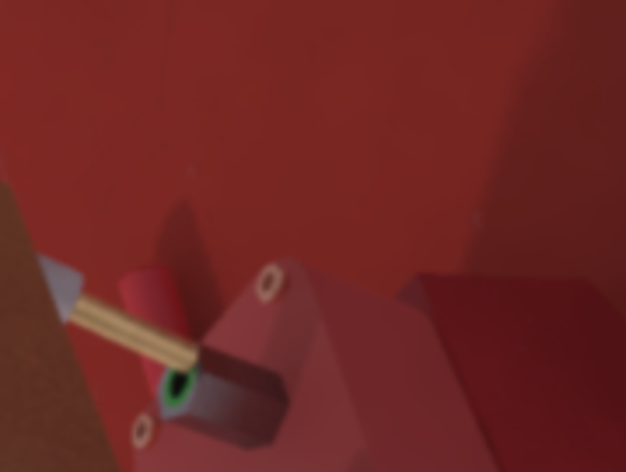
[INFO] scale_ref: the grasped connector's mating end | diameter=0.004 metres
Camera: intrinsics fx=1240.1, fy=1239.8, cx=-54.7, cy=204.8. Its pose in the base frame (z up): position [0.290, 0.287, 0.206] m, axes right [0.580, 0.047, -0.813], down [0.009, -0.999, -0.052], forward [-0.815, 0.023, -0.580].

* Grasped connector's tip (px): (193, 360)
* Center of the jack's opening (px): (179, 381)
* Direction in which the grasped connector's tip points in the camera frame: [0.90, 0.42, 0.12]

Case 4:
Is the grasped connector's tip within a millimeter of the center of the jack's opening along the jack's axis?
Yes
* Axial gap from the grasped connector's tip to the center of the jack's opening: 0.4 mm
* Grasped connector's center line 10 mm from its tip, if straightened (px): (125, 334)
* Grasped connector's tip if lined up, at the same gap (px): (177, 380)
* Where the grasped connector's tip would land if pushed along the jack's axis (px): (196, 361)

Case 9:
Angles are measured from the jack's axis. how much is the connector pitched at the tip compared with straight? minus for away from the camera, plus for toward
+8.2°

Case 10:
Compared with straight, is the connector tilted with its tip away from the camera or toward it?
It's tilted with its tip toward the camera.

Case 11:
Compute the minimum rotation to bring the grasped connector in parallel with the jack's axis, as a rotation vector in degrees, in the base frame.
[5, 8, -1]

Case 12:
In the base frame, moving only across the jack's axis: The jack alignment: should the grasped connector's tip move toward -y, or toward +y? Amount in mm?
2.9 mm -y

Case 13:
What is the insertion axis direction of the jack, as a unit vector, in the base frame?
[0.31, -0.30, -0.90]

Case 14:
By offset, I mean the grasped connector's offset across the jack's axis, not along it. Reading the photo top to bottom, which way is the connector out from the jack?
Toward the top

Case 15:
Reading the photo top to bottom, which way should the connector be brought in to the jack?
Toward the bottom

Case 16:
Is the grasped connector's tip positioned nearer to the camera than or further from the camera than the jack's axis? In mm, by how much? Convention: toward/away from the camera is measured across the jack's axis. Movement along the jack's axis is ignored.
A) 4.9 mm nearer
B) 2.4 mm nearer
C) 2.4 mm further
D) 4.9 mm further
B

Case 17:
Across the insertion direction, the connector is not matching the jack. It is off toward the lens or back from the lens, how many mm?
Toward the lens, 2.4 mm.

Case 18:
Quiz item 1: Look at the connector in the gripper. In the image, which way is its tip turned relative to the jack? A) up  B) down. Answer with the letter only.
B

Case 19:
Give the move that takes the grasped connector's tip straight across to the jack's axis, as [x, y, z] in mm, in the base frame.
[-2.7, -2.9, 0.0]
